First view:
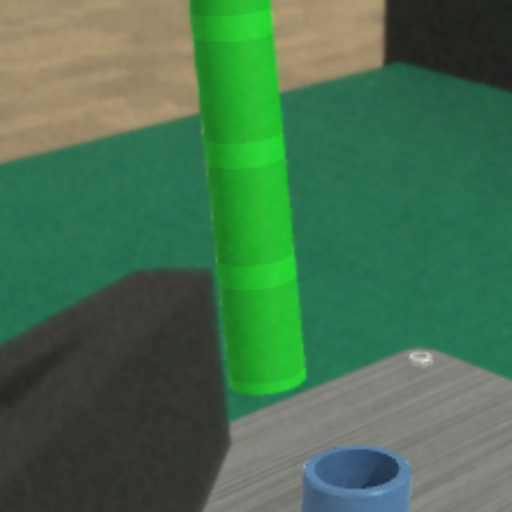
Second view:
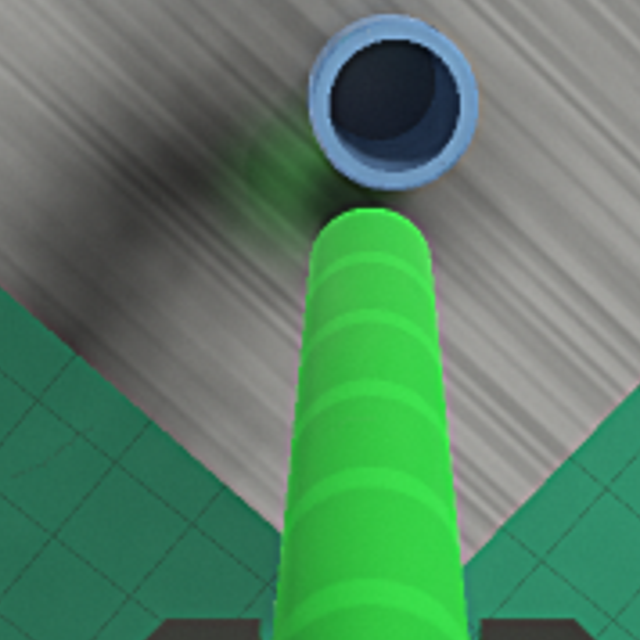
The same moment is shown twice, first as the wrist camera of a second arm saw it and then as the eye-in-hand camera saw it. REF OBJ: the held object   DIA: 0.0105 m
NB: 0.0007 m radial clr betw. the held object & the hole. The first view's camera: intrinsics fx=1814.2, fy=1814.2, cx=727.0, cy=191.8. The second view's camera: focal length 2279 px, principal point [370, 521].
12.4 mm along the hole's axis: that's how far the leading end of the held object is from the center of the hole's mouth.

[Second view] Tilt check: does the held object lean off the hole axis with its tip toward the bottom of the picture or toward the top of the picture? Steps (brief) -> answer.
Tip at [370, 267]
50 mm back along its center line: [370, 457]
If it were straight, that would be at [406, 383]
The difference has a component of 73.9 px toward the bottom of the picture
At about 14.89 px/mm, that's 73.9 / 14.89 = 5.0 mm
Its back end leans asin(5.0 / 50) = 6° that way, so its tip points toward the top of the picture
=> up
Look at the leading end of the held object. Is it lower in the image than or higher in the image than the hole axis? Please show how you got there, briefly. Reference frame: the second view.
Tip at [370, 267], hole at [394, 106]
Gap along the axis ≈ 12.4 mm
Pushed straight in, it lands at [363, 246]
Its miss has a component of 140.5 px toward the bottom of the picture
Scale that way ≈ 11.04 px/mm
Offset = 140.5 / 11.04 = 12.7 mm
=> lower
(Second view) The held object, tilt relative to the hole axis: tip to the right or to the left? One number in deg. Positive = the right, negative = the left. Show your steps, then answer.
Tip at [370, 267]
50 mm back along its center line: [370, 457]
If it were straight, that would be at [406, 383]
The difference has a component of 35.8 px to the left
At about 15.22 px/mm, that's 35.8 / 15.22 = 2.4 mm
Its back end leans asin(2.4 / 50) = 3° that way, so its tip points to the right
=> +3
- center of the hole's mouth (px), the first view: [357, 468]
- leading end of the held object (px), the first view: [267, 379]
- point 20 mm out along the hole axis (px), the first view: [360, 340]
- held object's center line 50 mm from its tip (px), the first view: [232, 31]
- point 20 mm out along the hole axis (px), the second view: [408, 126]
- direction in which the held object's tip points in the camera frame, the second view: [0.00, -0.35, 0.94]
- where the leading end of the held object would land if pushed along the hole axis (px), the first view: [267, 458]
